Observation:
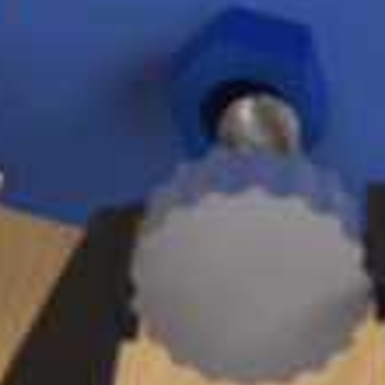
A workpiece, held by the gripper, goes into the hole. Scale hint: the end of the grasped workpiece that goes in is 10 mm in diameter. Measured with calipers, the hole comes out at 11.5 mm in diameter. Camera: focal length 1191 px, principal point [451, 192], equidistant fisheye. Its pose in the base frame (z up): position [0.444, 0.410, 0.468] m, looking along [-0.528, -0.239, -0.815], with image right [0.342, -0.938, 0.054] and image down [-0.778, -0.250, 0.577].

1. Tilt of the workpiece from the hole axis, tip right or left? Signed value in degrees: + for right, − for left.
-2

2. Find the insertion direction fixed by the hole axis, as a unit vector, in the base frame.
[0.00, 0.00, -1.00]

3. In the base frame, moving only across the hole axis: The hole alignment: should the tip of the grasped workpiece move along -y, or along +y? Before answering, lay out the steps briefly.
Move right ≈ -2.1 mm, along [0.12, -0.99, 0.00]
Move to the far side ≈ -0.1 mm, along [-0.99, -0.12, 0.00]
y: -2.1 × -0.99 + -0.1 × -0.12 = 2.1 mm
Answer: +y

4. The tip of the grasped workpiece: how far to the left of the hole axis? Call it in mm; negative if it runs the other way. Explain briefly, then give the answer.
Tip at [259, 130], hole at [244, 117]
Gap along the axis ≈ 2.2 mm
Pushed straight in, it lands at [261, 121]
Its miss has a component of 16.8 px right
Scale that way ≈ 8.02 px/mm
Offset = 16.8 / 8.02 = 2.1 mm
Answer: -2.1

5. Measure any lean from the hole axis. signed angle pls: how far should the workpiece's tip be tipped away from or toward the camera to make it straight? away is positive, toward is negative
-5°

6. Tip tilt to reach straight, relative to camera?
5° toward the camera.

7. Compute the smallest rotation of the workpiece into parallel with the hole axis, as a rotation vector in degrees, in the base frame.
[-2, -5, 0]

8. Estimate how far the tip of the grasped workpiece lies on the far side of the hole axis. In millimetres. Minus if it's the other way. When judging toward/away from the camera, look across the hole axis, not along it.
0.1
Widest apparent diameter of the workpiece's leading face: 78 px
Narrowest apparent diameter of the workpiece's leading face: 69 px
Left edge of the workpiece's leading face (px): [221, 125]
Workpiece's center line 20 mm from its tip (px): [254, 216]
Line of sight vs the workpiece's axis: 28 deg
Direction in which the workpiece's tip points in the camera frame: [-0.11, -0.51, 0.85]
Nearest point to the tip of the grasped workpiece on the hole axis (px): [243, 126]
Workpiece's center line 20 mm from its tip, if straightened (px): [245, 228]
